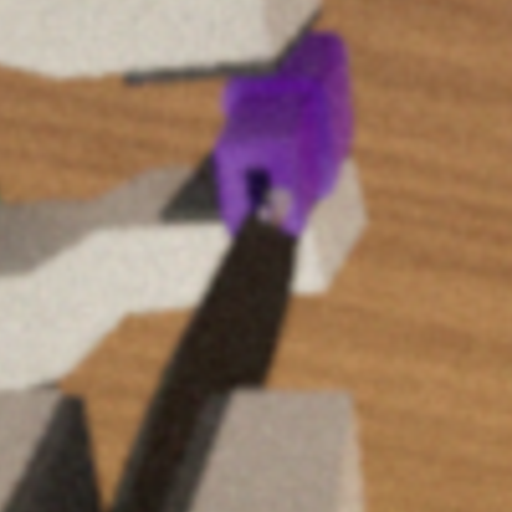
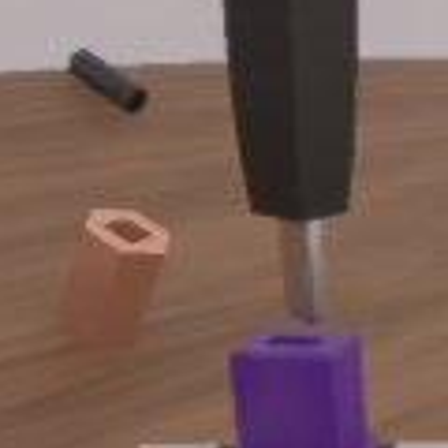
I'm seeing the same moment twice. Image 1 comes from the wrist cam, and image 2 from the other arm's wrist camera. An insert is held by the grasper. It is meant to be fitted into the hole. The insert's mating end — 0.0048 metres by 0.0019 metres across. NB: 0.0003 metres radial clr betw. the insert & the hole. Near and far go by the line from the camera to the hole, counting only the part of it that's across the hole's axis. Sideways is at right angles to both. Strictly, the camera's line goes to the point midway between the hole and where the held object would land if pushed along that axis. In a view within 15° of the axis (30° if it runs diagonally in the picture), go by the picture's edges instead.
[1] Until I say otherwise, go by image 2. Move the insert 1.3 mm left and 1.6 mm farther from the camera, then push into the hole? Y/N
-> No. That move goes the wrong way. Twist the insert 32 degrees counterclockwise, as seen from its back end. Move the insert 1.3 mm left and 1.6 mm closer to the camera. Then guide it straight in.
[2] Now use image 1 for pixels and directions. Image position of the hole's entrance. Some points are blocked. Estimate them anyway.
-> (259, 191)
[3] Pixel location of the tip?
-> (276, 203)
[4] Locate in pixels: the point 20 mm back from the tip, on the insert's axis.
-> (236, 310)
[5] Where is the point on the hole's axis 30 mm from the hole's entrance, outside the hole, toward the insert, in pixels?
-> (193, 357)
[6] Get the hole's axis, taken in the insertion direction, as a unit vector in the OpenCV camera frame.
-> [-0.01, -0.55, 0.83]
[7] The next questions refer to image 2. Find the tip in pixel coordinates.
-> (306, 319)
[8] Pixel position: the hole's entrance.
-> (294, 341)
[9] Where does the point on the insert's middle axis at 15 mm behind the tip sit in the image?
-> (296, 162)
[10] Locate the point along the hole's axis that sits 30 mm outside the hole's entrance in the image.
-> (275, 18)
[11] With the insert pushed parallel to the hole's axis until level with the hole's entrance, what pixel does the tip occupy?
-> (307, 334)
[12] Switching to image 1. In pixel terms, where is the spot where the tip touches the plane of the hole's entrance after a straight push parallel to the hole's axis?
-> (279, 196)
